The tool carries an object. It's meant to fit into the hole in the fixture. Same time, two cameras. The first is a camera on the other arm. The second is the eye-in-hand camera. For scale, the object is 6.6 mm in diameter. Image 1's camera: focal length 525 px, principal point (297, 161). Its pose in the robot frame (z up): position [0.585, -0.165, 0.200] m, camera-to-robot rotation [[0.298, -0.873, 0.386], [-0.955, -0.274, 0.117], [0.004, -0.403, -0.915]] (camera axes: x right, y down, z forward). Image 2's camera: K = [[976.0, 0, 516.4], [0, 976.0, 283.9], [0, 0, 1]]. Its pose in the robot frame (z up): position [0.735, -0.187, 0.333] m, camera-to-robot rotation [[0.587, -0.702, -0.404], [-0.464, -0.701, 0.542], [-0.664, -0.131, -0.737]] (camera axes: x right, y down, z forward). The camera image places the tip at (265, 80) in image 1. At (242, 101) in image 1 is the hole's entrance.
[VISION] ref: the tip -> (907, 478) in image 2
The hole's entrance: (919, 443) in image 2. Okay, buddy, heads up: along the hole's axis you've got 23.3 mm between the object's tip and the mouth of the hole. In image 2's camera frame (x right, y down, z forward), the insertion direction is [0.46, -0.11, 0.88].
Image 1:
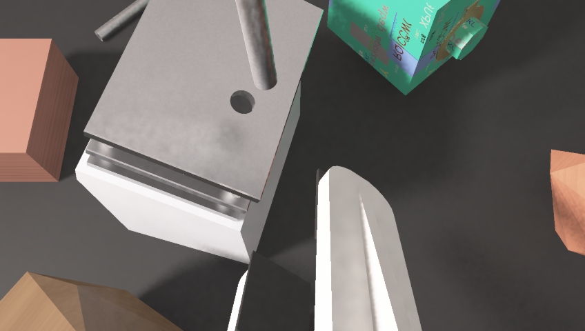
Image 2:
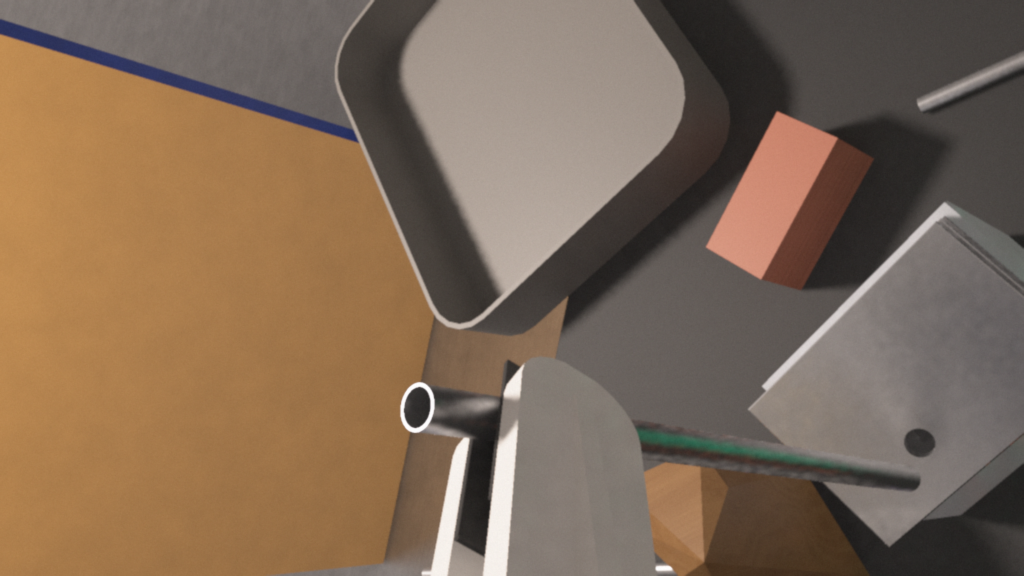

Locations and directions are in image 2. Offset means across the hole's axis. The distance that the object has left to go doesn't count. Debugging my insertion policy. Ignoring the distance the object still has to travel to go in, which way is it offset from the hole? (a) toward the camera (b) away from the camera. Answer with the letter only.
b
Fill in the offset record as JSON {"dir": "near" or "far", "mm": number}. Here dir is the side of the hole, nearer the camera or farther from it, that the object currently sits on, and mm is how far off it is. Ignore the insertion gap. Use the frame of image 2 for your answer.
{"dir": "far", "mm": 3.5}
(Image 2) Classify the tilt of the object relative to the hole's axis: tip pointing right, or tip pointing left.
Right
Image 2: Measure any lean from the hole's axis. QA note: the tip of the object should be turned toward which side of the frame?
Left
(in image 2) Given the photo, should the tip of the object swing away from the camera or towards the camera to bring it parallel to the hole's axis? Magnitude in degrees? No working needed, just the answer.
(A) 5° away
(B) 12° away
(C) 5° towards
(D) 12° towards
D
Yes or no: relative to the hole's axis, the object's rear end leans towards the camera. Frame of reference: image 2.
Yes
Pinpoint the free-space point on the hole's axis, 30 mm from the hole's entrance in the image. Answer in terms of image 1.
(269, 57)
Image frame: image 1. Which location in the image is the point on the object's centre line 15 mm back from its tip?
(258, 45)
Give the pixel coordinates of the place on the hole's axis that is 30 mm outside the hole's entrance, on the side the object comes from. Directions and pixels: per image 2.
(907, 473)
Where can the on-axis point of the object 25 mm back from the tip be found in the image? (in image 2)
(865, 472)
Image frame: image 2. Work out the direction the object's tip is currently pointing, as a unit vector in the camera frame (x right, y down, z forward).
[0.68, 0.20, 0.71]
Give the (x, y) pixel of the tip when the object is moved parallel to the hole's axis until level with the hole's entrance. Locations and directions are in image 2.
(916, 454)
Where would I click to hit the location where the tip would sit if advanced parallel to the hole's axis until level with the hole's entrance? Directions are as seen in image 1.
(245, 112)
